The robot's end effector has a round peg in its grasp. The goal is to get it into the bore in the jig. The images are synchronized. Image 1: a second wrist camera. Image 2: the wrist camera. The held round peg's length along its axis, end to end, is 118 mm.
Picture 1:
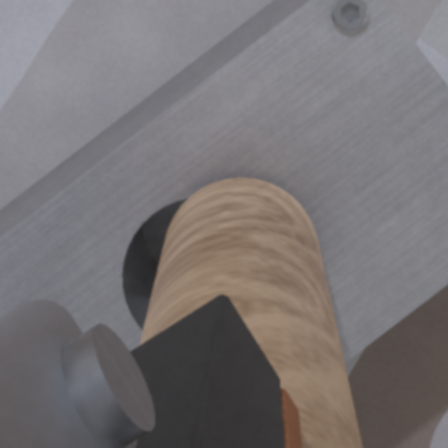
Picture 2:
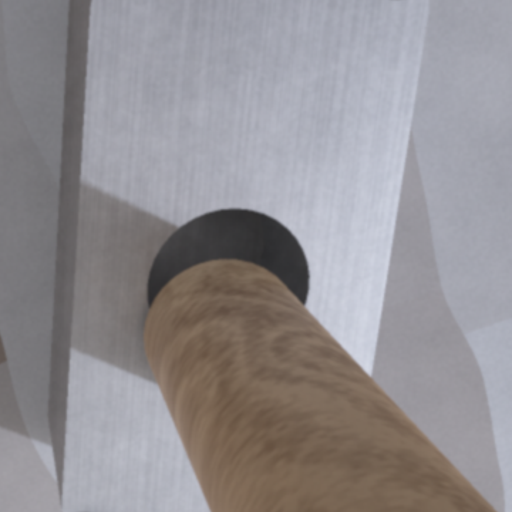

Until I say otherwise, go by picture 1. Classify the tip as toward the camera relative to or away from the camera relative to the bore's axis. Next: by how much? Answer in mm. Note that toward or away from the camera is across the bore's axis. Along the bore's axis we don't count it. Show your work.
Picture 1: tip at (241, 255), bore at (202, 277)
Picture 2: tip at (220, 333), bore at (227, 287)
Let g be the gap along the axis, d the offset away from picture 1's camera, and s the offset to the right in picture 1
s ≈ 6.1 mm
In picture 1 it looks -4.3 mm out along the axis: 0.33 g + 0.94 d - 0.05 s = -4.3
In picture 2 it looks 5.5 mm out along the axis: 0.34 g - 0.94 d + 0.09 s = 5.5
Solving: g = 1.4 mm, d = -4.8 mm
=> Toward, 4.8 mm
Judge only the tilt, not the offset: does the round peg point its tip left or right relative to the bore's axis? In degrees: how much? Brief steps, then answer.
Tip at (241, 255)
20 mm back along its center line: (240, 299)
If it were straight, that would be at (239, 300)
The difference has a component of 1.2 px right
At about 6.78 px/mm, that's 1.2 / 6.78 = 0.2 mm
Its rear end leans asin(0.2 / 20) = 1° that way, so its tip points left
=> Left, 1°
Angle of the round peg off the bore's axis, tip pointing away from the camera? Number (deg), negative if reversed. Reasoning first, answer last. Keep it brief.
If it were straight, the round peg would be seen about 18° from end-on
It's seen about 18° from end-on
Its rear end leans 18 - 18 = 0°
=> 0
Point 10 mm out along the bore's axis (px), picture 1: (199, 299)
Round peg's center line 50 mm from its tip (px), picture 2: (300, 457)
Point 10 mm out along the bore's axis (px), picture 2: (241, 304)
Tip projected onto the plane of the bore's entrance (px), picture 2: (219, 331)
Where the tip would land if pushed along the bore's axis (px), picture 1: (241, 252)
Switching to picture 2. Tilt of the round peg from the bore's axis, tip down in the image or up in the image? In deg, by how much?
Up, 1°
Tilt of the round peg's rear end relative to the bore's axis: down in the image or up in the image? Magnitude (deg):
Down, 1°
